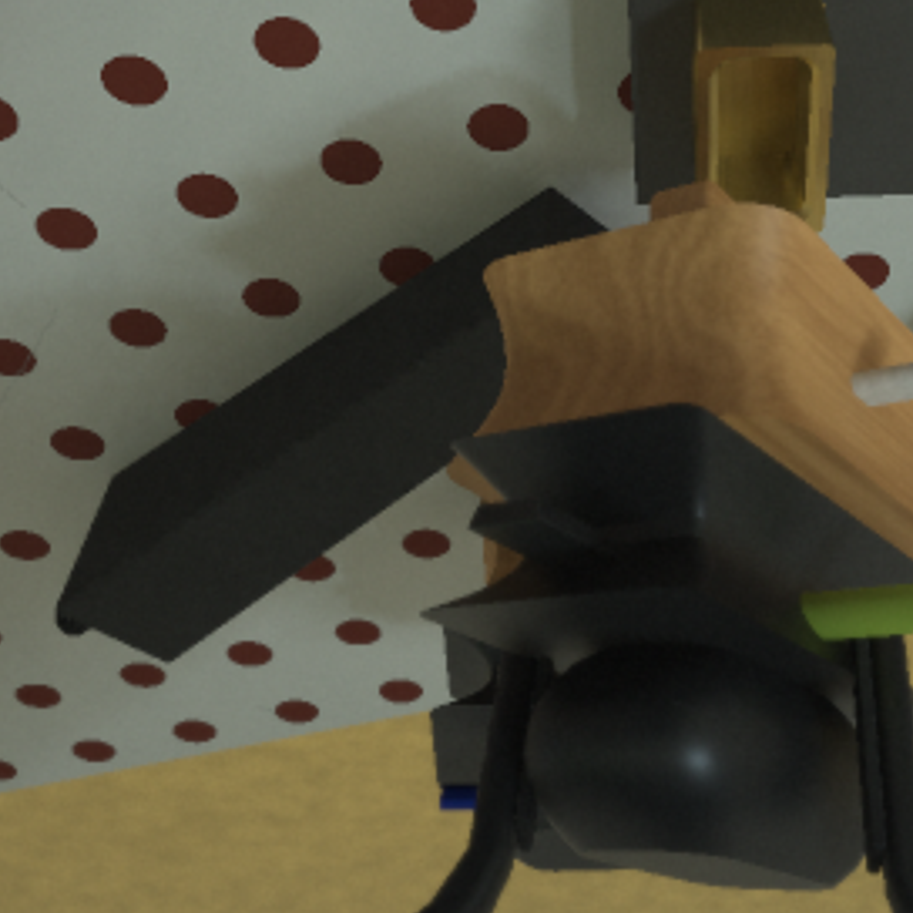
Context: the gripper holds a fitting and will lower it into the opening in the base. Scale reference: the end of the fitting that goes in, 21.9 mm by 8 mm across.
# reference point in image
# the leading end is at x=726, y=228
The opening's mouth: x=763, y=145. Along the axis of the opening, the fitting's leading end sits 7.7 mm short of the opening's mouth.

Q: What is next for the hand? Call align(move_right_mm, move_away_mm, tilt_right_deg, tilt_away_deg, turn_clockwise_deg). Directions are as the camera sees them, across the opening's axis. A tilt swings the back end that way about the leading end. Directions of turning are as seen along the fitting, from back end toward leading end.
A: align(5.6, -4.6, 7, -15, 29)
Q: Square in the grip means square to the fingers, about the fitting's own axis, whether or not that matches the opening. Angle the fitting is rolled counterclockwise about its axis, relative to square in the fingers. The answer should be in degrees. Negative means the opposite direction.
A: 30
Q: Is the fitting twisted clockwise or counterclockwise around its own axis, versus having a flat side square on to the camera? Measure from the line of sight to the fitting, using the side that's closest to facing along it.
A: Counterclockwise
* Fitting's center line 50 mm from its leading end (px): x=713, y=809
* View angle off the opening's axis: 44 degrees
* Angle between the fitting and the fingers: 15 degrees
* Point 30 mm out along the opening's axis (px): x=797, y=370
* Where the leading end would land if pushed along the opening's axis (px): x=721, y=179
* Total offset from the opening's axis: 7.2 mm
